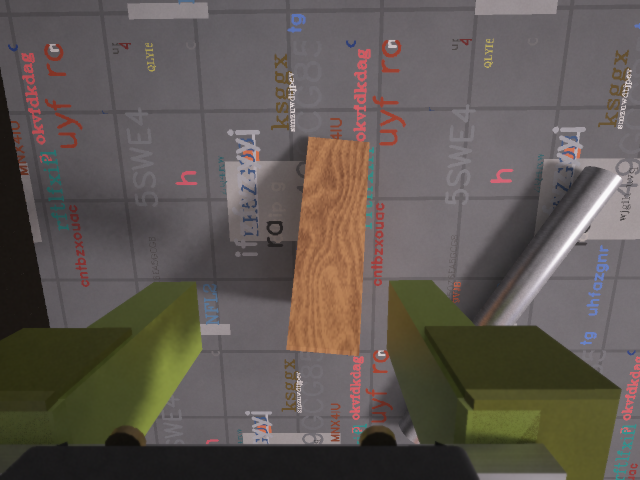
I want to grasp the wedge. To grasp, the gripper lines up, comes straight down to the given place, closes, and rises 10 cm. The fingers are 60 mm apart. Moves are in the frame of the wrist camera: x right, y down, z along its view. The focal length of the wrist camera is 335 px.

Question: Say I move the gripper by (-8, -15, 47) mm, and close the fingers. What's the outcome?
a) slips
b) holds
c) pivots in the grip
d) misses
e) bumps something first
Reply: e
